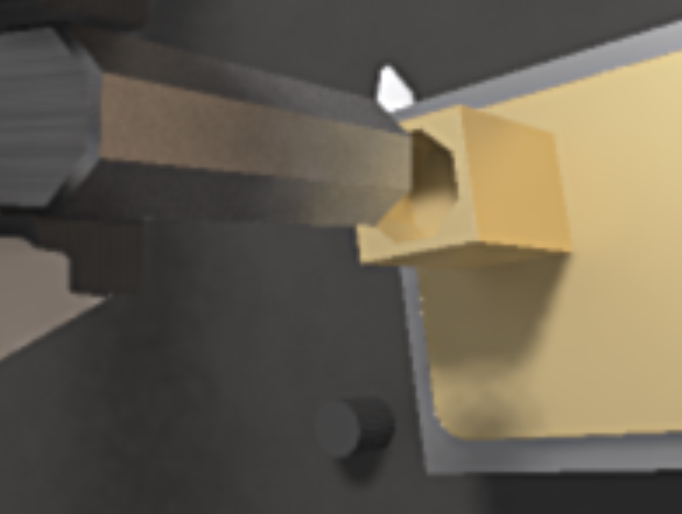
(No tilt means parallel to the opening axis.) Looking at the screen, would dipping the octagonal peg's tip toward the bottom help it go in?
Yes
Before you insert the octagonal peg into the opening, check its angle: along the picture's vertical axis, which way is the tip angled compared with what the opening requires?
Up
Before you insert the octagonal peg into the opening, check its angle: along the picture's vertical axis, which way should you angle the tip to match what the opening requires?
Down
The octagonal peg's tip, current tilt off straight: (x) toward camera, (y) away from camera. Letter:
y
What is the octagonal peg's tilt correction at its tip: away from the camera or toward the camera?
The tip needs 8° toward the camera.
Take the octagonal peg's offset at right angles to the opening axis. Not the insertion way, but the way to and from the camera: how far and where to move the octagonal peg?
19.0 mm farther from the camera
